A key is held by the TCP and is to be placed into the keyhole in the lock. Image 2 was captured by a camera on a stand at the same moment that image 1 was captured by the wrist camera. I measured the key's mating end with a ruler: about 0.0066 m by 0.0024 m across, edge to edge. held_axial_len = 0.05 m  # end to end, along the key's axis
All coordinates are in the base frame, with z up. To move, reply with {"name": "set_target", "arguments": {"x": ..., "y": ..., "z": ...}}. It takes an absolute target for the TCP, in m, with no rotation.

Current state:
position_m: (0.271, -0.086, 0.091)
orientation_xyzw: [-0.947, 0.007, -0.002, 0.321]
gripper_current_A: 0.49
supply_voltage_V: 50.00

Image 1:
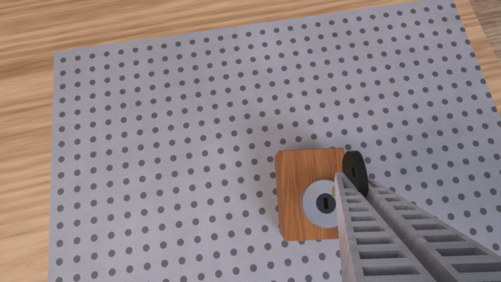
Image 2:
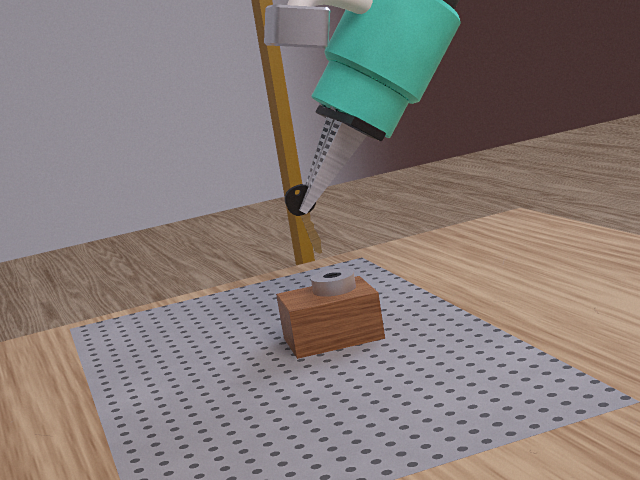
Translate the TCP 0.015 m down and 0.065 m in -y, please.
{"name": "set_target", "arguments": {"x": 0.271, "y": -0.151, "z": 0.076}}
